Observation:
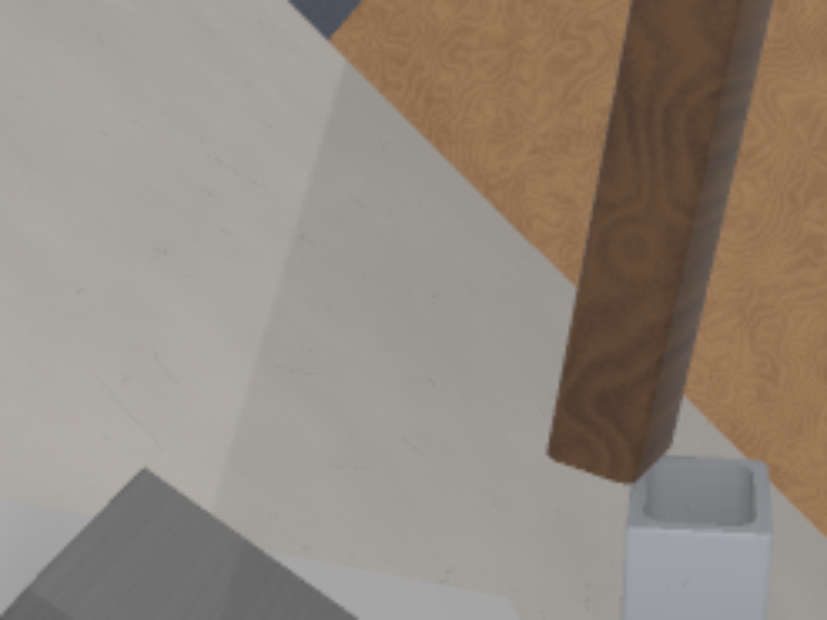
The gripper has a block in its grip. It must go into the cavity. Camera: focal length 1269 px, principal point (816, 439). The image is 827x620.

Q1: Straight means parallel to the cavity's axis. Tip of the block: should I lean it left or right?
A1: Right.
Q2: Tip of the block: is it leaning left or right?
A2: Left.
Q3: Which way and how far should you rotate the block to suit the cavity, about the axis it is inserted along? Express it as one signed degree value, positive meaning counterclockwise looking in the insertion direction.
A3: +17.2°
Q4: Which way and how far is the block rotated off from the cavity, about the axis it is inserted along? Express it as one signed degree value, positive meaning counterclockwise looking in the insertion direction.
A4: -17.2°
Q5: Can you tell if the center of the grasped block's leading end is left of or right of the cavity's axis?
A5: Left
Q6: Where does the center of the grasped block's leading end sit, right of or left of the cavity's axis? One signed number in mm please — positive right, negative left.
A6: -11.4
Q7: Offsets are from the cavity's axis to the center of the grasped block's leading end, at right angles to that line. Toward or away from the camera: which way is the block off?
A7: Away from the camera
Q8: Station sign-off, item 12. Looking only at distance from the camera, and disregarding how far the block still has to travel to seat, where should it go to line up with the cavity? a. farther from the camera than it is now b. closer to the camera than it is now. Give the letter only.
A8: b
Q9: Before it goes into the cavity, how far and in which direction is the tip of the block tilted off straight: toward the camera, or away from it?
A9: 1.7° away from the camera
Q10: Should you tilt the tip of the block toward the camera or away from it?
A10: toward
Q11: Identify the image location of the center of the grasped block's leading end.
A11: (611, 448)
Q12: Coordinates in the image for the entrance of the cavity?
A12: (701, 491)
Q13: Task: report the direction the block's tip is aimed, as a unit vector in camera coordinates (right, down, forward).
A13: [-0.25, 0.89, 0.38]
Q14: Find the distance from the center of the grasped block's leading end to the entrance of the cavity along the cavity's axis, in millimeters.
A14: 2.4 mm
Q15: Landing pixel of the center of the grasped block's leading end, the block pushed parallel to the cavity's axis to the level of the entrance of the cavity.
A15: (610, 465)
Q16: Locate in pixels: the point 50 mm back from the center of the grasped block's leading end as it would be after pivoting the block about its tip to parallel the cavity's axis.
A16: (627, 34)
